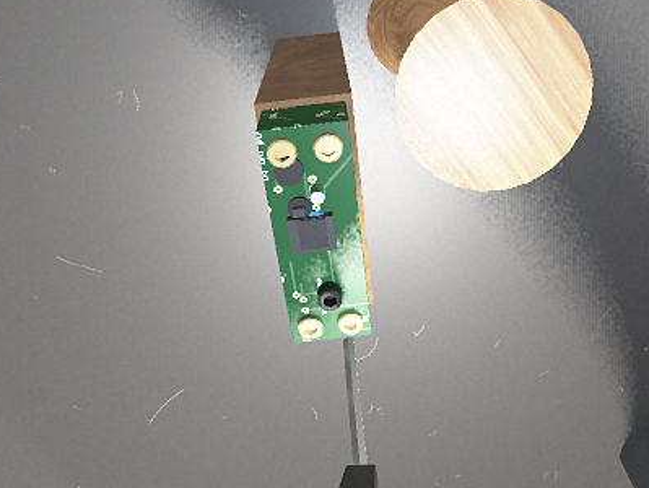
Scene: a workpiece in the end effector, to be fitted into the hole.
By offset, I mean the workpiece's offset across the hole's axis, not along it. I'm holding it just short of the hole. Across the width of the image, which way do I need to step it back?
To the left.

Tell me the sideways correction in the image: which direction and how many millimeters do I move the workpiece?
Left, 3.8 mm

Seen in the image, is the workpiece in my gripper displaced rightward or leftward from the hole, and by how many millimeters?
Rightward, 3.8 mm

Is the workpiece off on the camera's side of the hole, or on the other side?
the other side
